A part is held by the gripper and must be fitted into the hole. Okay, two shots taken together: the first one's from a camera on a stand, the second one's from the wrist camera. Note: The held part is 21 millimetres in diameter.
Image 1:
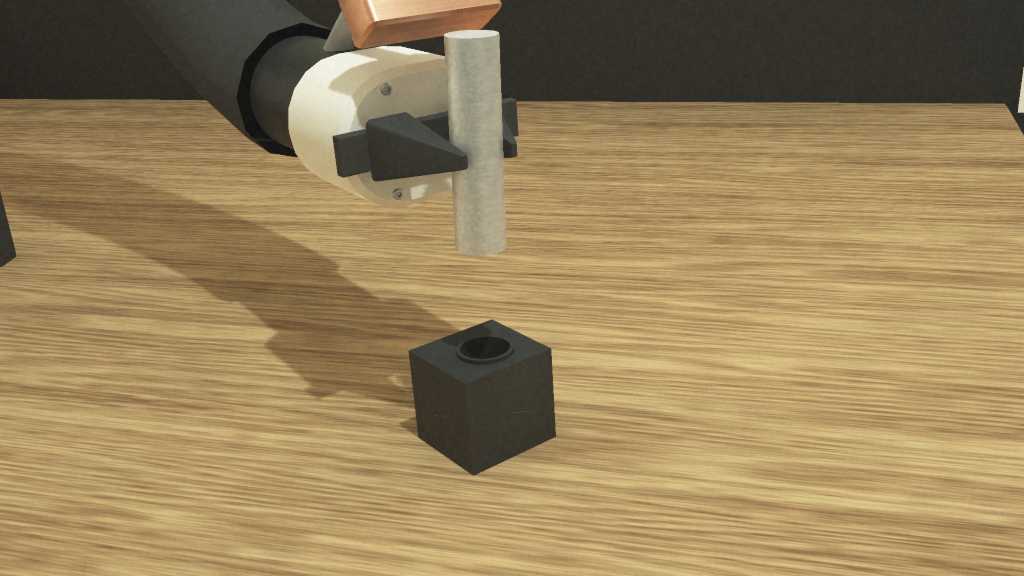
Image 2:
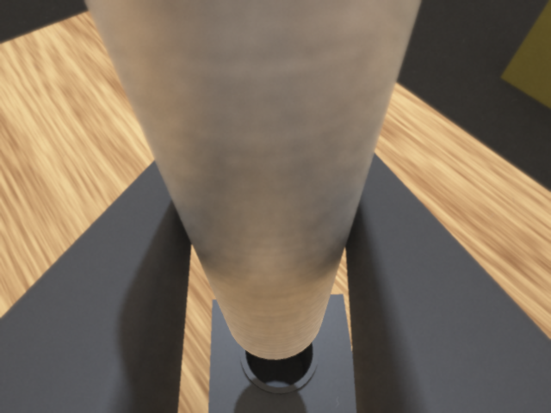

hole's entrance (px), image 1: [484, 347]
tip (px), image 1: [480, 246]
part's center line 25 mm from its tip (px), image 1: [478, 188]
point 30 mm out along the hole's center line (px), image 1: [479, 282]
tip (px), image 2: [274, 307]
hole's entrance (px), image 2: [279, 349]
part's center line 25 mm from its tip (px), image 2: [271, 259]
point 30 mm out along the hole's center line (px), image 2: [282, 324]
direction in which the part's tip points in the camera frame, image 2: [0.02, 0.54, 0.84]
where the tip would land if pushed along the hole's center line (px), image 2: [272, 351]
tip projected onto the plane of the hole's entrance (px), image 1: [488, 345]

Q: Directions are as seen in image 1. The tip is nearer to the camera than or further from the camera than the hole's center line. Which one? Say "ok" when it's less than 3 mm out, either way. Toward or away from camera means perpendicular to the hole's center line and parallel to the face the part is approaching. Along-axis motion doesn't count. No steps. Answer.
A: ok

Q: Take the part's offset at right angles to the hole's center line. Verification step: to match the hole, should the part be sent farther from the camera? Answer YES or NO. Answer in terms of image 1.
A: NO

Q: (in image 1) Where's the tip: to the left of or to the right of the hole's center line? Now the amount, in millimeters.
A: 1.7 mm right

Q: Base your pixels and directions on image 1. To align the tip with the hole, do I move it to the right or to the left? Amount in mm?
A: 1.7 mm left

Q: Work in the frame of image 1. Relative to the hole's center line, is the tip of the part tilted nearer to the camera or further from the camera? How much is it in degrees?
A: 0.6° nearer

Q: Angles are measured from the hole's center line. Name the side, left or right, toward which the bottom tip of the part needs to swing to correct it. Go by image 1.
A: right

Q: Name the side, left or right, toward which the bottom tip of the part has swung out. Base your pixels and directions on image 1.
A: left

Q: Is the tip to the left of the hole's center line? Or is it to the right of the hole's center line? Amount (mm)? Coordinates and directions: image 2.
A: 2.3 mm left
